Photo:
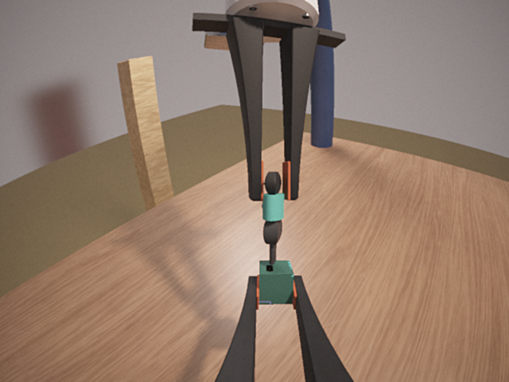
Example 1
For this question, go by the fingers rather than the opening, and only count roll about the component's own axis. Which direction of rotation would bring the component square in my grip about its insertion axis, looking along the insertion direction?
Counterclockwise
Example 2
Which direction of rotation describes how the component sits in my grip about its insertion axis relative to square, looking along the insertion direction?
Clockwise
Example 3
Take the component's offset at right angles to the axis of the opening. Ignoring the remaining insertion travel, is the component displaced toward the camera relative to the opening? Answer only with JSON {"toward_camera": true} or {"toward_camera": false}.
{"toward_camera": false}
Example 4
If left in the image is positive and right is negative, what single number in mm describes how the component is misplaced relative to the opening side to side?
-1.9 mm
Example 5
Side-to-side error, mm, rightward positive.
1.9 mm
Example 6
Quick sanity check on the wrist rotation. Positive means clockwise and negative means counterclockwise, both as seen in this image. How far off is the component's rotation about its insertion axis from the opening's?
12°
